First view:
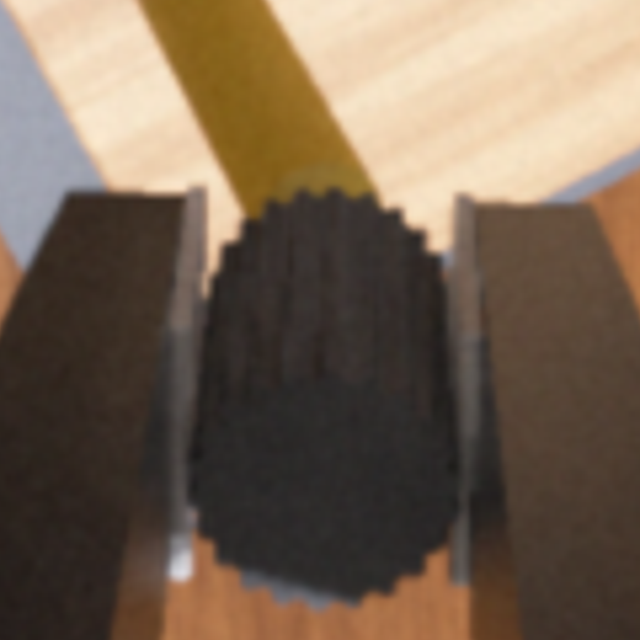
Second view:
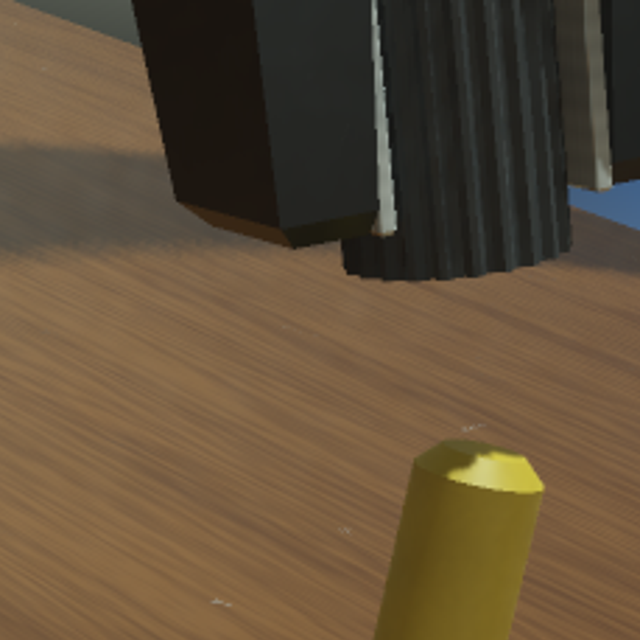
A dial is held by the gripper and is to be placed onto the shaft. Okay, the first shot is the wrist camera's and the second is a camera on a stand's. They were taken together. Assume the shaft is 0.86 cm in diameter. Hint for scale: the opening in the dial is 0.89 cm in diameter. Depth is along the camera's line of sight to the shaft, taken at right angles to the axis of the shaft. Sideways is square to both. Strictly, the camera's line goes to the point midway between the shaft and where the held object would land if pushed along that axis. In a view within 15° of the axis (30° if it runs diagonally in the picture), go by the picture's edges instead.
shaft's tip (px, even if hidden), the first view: [326, 233]
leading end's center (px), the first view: [329, 296]
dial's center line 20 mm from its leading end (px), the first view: [324, 470]
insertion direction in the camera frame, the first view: [-0.28, -0.42, 0.86]
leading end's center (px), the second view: [457, 256]
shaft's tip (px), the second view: [484, 450]
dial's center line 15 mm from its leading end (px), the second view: [437, 22]
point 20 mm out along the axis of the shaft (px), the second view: [555, 144]
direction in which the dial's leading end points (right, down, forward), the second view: [0.13, 0.95, 0.30]
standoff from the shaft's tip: 12 mm
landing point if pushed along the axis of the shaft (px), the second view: [417, 433]
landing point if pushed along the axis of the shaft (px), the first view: [277, 197]

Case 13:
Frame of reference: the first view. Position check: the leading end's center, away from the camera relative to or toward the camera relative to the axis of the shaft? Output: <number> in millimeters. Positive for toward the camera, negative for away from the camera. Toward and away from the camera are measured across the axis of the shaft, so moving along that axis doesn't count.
4

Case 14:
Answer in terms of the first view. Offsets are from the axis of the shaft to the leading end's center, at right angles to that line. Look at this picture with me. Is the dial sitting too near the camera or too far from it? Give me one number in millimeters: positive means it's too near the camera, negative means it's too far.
+4 mm

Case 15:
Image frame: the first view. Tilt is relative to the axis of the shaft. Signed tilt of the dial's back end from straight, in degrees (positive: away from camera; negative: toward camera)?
-12°

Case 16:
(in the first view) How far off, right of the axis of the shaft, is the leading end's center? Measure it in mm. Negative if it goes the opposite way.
-2

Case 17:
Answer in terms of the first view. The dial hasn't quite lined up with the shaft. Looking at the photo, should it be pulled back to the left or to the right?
It should be pulled back to the right.

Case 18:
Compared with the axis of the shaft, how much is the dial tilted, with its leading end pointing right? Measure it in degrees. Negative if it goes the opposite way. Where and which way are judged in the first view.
13

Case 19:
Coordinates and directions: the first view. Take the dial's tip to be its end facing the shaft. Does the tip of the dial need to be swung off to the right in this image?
No.
